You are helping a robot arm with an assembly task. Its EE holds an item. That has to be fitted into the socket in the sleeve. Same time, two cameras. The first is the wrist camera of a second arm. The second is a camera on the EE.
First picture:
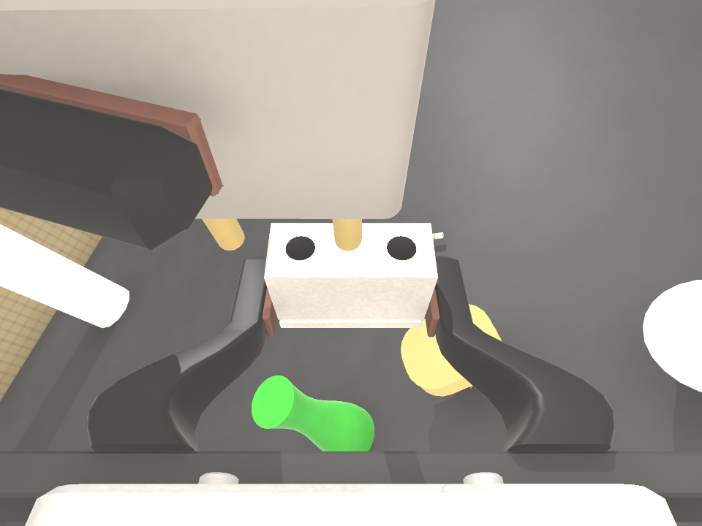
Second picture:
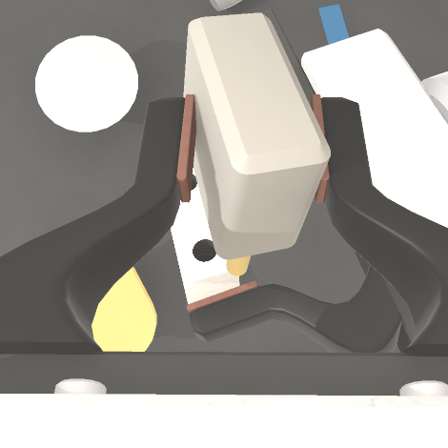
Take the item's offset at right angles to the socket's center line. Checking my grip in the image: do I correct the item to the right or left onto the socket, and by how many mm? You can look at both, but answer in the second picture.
Left, 6.3 mm
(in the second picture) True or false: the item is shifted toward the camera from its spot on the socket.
True
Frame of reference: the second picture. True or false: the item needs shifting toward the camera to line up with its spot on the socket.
False
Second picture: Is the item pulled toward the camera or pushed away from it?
pulled
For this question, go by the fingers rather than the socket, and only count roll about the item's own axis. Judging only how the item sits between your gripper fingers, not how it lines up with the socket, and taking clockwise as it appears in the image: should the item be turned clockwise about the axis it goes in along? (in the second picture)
Yes
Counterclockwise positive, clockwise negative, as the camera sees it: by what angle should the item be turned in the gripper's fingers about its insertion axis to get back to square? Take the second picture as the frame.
-16.3°
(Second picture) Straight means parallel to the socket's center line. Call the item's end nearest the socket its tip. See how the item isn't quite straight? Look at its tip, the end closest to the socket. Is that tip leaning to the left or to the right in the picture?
Left
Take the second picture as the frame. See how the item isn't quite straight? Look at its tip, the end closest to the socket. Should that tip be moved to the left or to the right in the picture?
Right
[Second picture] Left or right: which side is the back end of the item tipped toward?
Right
